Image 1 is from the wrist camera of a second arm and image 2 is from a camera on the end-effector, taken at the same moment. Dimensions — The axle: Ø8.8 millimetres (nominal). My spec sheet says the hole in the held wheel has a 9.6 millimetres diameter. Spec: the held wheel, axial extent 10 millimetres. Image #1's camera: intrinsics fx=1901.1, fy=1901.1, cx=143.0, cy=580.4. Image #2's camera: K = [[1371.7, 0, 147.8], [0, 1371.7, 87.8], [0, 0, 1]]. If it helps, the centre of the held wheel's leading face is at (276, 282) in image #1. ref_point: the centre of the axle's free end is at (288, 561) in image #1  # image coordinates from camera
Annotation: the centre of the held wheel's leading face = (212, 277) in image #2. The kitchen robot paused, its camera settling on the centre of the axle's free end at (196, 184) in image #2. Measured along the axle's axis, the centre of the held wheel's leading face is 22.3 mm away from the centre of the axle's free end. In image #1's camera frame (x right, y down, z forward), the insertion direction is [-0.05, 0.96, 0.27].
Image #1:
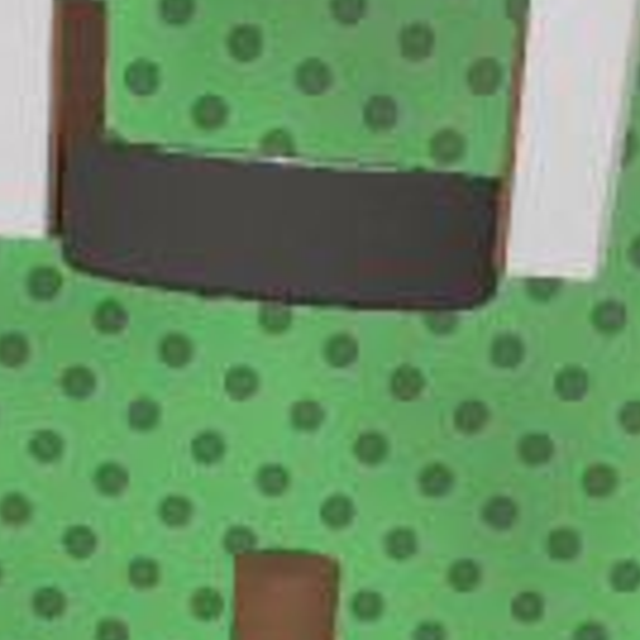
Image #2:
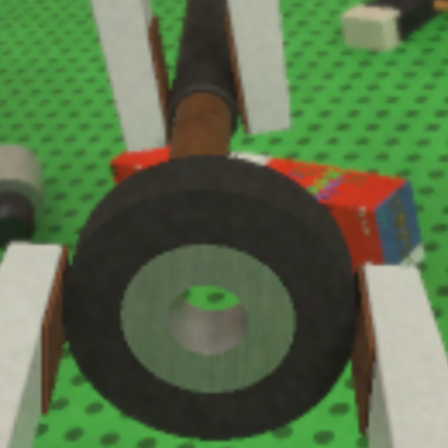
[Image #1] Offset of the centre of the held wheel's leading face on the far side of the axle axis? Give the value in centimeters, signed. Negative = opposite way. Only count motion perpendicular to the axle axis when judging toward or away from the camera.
0.25
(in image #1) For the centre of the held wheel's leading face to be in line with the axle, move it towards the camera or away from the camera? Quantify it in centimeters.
towards, 0.25 cm
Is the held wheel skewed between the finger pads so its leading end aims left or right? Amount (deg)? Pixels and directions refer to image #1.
left, 2°
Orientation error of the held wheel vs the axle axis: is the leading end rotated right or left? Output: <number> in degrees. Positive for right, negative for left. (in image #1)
-2
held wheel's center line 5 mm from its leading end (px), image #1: (282, 219)
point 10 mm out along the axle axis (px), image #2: (192, 217)
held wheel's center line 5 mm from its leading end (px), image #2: (209, 299)
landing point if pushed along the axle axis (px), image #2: (217, 197)
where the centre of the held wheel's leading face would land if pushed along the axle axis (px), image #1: (256, 551)
